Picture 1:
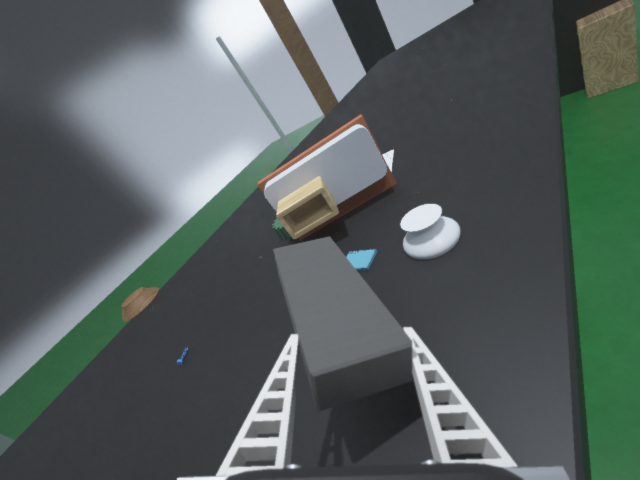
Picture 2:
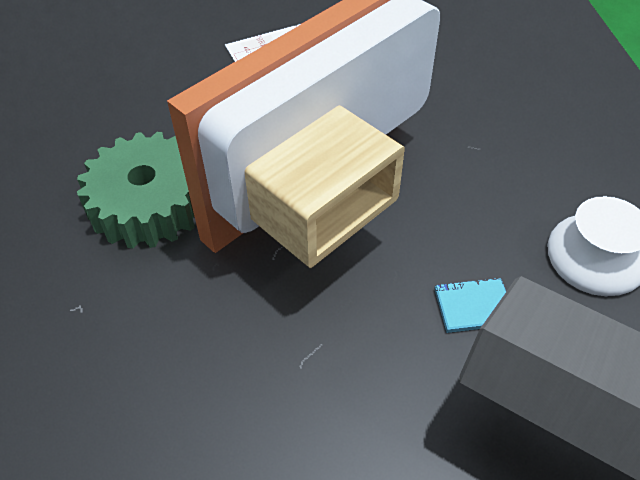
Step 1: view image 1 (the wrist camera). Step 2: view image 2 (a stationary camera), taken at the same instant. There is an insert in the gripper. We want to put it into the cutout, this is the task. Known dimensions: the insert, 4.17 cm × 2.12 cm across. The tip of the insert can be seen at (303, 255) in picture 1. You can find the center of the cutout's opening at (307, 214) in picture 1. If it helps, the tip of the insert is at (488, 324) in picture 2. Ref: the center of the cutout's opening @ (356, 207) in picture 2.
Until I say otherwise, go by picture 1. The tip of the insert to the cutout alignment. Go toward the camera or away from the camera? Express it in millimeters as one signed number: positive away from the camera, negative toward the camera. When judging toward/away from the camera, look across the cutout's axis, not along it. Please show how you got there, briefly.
Picture 1: tip at (303, 255), cutout at (307, 214)
Picture 2: tip at (488, 324), cutout at (356, 207)
Let g be the gap along the axis, d the offset away from picture 1's camera, and s the offset to the right in picture 1
s ≈ -5.6 mm
In picture 1 it looks 29.2 mm out along the axis: 0.41 g + 0.91 d + 0.02 s = 29.2
In picture 2 it looks 57.1 mm out along the axis: 0.9 g + 0.2 d + 0.39 s = 57.1
Solving: g = 65.2 mm, d = 2.8 mm
Answer: -2.8
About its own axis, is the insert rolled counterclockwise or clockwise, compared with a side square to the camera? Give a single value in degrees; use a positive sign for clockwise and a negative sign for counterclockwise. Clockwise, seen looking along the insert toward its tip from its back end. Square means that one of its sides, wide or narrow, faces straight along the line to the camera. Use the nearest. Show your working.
Across its tip, its midline runs from (277, 261) to (329, 249)
Square to the camera, that would run from (279, 267) to (327, 243)
So it's rolled about 15° clockwise
Answer: 15
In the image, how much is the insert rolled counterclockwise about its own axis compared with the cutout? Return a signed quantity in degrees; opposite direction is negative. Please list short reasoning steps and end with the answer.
Across its tip, its midline runs from (277, 261) to (329, 249)
Matched to the cutout, that would run from (282, 270) to (325, 239)
So it's rolled about 26° clockwise
Answer: -26
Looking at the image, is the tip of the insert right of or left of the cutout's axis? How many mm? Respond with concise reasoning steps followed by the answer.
Tip at (303, 255), cutout at (307, 214)
Gap along the axis ≈ 65.1 mm
Pushed straight in, it lands at (301, 217)
Its miss has a component of 6.1 px left
Scale that way ≈ 1.1 px/mm
Offset = 6.1 / 1.1 = 5.5 mm
Answer: 5.5 mm left
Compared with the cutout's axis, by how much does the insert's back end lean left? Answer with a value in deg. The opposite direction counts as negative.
-11
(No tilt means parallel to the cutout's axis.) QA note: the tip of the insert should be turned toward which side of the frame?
Right
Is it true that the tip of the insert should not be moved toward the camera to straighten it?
No
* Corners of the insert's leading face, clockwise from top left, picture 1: (274, 249), (327, 237), (330, 260), (279, 272)
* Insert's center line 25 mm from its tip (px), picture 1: (311, 270)
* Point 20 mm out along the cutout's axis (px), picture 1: (308, 224)
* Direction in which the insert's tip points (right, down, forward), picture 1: [-0.26, -0.38, 0.89]
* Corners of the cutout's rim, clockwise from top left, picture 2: (316, 219), (396, 158), (392, 197), (316, 256)
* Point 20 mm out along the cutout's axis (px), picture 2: (397, 237)
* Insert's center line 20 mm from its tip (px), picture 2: (547, 354)
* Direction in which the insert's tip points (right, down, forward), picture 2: [-0.83, -0.42, 0.36]
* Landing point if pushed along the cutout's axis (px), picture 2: (344, 216)
